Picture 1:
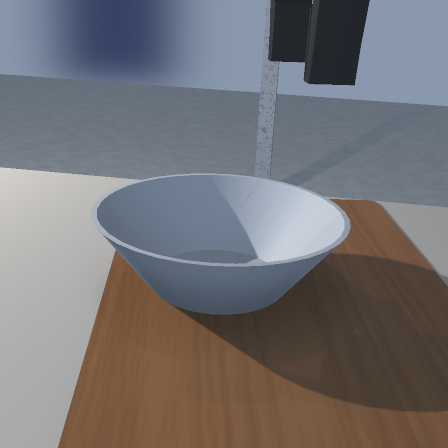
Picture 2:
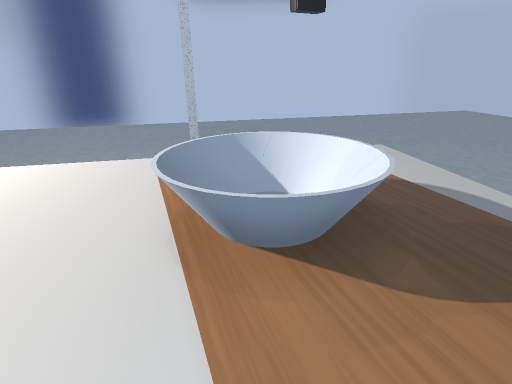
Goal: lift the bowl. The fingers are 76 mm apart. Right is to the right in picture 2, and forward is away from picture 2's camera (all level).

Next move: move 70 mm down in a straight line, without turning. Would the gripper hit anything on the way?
No
